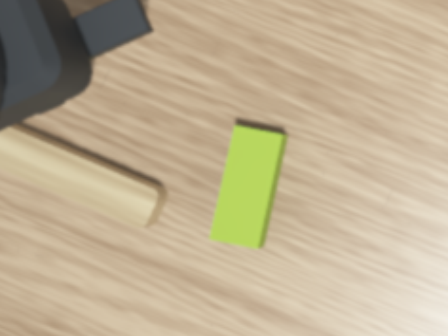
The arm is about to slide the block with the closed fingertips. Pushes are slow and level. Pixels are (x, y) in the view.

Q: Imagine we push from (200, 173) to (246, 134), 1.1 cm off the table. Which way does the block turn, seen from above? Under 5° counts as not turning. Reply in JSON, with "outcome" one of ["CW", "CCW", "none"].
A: {"outcome": "CW"}
